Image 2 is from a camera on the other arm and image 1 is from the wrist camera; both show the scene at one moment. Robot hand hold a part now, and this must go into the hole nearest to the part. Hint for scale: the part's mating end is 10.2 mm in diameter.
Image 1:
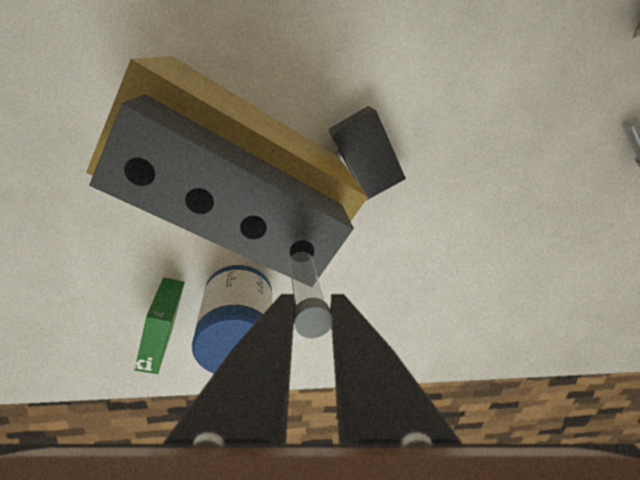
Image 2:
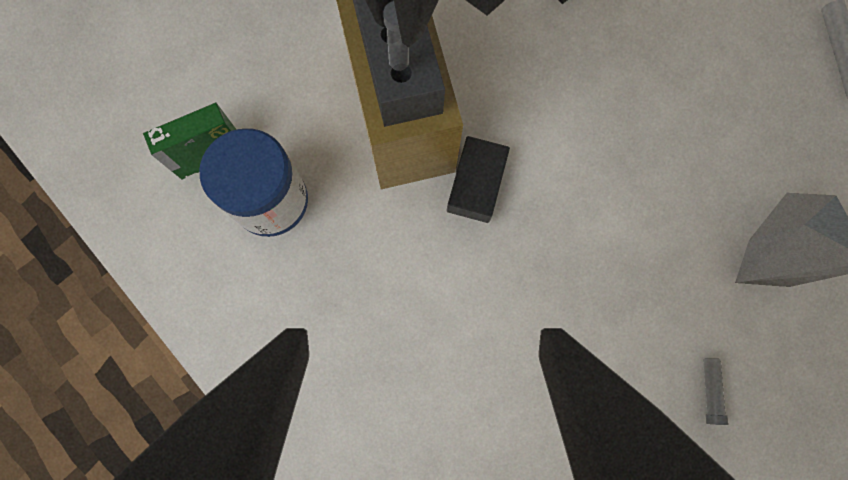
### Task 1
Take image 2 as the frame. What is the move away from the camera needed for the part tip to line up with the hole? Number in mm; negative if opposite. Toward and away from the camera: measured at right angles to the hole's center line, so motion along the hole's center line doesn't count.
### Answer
-1
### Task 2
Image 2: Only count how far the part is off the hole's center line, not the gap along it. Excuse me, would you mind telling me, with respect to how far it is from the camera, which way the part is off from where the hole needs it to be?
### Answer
Too far from the camera
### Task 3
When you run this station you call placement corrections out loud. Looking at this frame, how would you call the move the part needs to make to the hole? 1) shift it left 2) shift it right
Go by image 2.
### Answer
2
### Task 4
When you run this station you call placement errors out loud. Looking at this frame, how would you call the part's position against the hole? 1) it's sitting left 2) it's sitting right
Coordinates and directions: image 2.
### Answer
1
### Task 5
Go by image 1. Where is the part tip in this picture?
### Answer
(301, 261)
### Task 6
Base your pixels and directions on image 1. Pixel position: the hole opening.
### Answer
(302, 251)
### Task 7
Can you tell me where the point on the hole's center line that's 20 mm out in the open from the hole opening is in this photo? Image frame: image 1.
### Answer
(306, 276)
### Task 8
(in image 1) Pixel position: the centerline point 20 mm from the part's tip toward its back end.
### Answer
(306, 288)
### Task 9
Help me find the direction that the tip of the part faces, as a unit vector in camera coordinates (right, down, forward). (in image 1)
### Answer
[-0.13, -0.43, 0.90]
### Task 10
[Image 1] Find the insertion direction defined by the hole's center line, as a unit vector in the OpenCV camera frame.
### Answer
[-0.12, -0.44, 0.89]
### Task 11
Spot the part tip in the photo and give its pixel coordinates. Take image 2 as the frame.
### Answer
(398, 62)
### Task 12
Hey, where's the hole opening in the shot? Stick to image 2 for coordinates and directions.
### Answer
(401, 73)
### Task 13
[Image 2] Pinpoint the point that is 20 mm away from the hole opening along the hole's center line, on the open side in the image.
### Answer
(399, 51)
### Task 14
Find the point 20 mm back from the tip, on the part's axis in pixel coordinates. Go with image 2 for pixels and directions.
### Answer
(398, 39)
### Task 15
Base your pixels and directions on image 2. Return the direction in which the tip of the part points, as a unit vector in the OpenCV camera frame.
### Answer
[-0.03, 0.24, 0.97]
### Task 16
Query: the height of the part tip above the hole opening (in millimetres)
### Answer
9
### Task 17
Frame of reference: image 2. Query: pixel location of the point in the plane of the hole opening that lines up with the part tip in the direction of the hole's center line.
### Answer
(399, 71)
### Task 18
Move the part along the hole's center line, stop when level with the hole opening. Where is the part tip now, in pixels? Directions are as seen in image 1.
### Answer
(299, 251)
